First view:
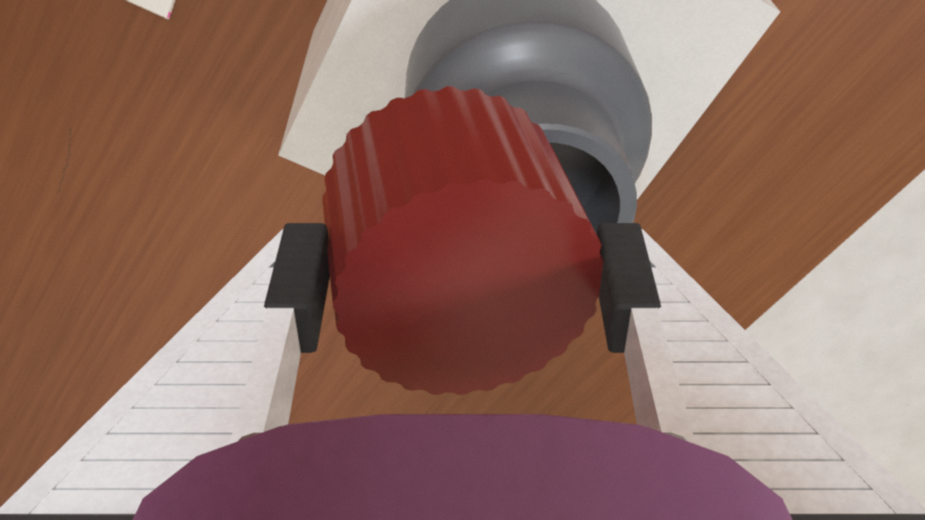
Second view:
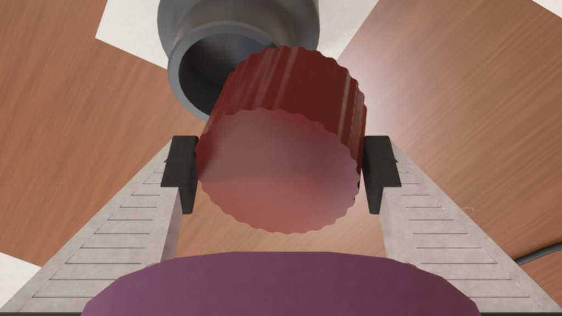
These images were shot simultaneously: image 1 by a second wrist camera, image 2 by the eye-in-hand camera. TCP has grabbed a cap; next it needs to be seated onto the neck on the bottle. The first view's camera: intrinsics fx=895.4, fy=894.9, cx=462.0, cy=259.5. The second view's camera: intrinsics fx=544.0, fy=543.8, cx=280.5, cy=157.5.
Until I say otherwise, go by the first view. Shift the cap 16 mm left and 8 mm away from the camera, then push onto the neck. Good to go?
Not yet. That move goes the wrong way. Swing the cap's rear end 8.6° left and 2.0° toward the camera, pivoting on its leading end. Move the cap 16 mm right and 8 mm away from the camera. Then slide it straight on.
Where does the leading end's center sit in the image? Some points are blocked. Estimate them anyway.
(442, 194)
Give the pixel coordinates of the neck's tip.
(540, 212)
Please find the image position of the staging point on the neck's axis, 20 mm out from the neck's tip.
(552, 283)
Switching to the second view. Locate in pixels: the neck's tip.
(230, 79)
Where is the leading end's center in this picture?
(293, 110)
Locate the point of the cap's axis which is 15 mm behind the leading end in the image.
(283, 145)
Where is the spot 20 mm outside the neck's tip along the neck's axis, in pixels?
(222, 126)
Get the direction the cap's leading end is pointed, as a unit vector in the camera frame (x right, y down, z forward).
[0.18, -0.64, 0.75]
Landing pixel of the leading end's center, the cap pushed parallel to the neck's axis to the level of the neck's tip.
(293, 101)
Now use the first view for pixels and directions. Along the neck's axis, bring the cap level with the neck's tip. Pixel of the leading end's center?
(441, 181)
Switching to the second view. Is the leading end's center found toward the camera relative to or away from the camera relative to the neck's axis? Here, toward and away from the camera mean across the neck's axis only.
Away
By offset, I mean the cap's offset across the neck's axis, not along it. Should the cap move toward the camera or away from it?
toward
